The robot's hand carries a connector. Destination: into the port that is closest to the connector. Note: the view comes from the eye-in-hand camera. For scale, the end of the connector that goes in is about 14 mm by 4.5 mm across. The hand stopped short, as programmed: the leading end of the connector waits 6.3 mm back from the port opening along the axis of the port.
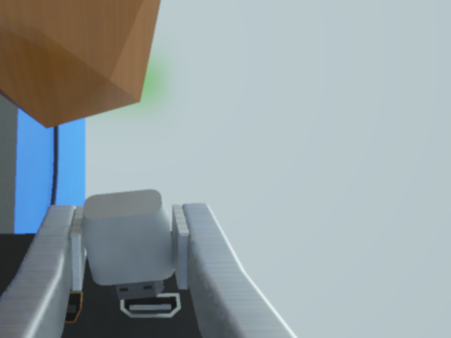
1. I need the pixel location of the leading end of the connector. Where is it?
(137, 291)
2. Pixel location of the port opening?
(150, 305)
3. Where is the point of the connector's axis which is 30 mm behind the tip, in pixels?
(123, 208)
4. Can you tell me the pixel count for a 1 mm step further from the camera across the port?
3.5
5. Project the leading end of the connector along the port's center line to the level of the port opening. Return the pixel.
(137, 306)
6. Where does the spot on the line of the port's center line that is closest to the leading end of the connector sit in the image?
(150, 290)
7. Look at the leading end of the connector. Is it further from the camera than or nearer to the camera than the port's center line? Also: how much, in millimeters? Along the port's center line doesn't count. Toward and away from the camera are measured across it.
Nearer, 0.4 mm
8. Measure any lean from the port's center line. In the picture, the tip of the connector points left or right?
right
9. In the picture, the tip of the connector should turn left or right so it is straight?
left
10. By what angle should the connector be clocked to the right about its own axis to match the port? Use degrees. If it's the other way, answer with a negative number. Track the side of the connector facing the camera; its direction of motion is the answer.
0
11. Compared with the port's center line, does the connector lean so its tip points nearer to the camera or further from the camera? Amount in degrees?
Further, 1 deg
